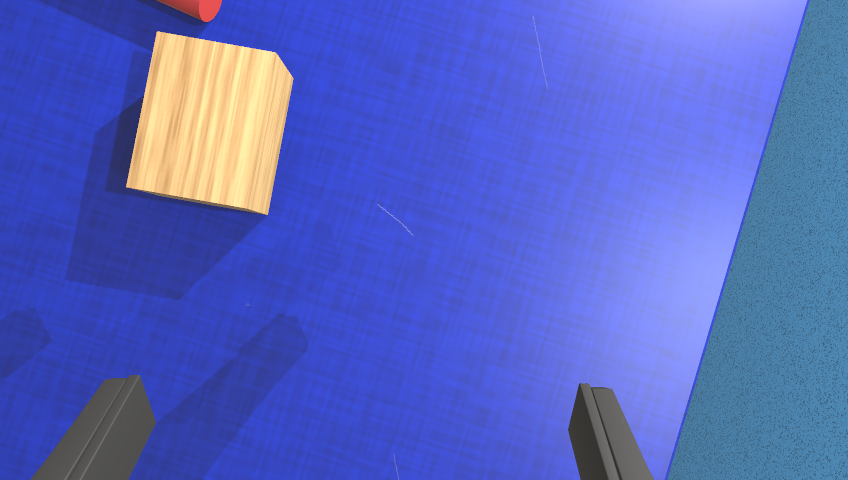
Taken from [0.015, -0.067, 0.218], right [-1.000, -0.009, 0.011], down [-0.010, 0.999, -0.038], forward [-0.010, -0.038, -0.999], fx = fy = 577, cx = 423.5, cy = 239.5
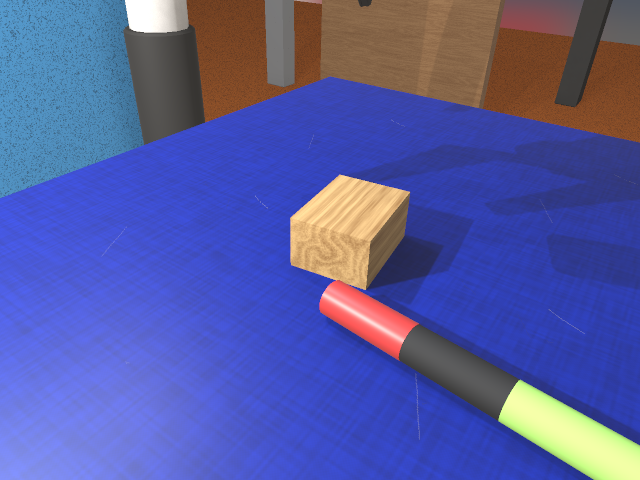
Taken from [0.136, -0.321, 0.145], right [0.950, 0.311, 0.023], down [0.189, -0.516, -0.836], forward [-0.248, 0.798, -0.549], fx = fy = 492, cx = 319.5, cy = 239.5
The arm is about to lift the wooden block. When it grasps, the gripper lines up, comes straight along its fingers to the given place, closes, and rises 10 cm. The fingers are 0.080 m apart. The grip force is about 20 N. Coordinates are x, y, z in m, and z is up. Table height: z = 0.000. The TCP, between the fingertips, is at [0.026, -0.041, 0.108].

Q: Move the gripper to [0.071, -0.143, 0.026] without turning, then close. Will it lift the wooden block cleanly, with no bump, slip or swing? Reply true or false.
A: false

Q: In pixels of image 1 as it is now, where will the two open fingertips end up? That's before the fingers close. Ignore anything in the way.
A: [136, 32] and [374, 38]

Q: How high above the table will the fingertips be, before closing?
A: 0.026 m
